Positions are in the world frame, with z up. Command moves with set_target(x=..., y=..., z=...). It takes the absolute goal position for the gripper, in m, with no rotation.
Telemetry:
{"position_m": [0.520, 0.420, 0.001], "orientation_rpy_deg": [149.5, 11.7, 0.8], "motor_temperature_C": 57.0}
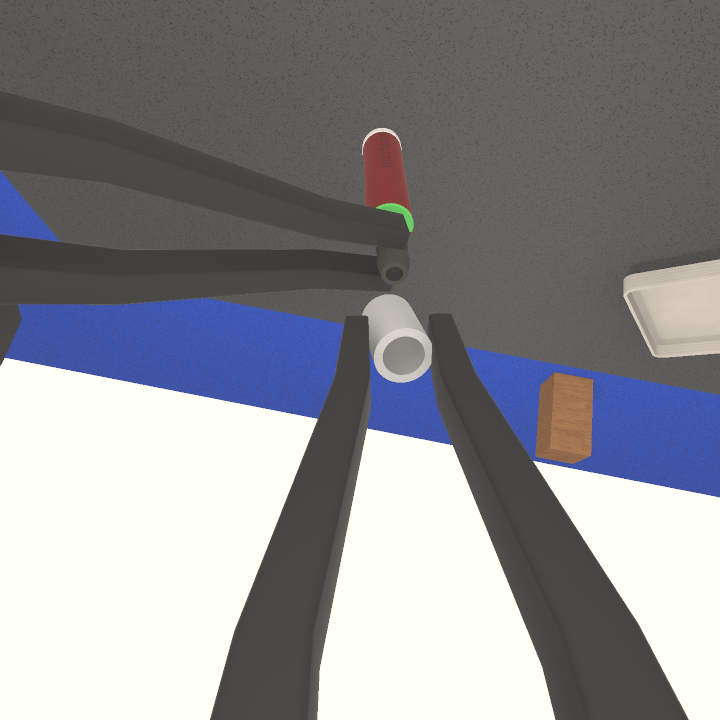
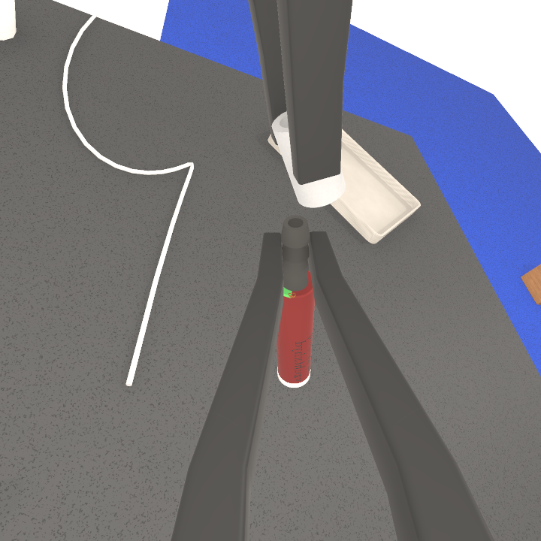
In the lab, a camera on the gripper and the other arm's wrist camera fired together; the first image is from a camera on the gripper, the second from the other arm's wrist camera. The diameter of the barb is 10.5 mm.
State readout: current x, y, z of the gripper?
[0.520, 0.420, 0.001]
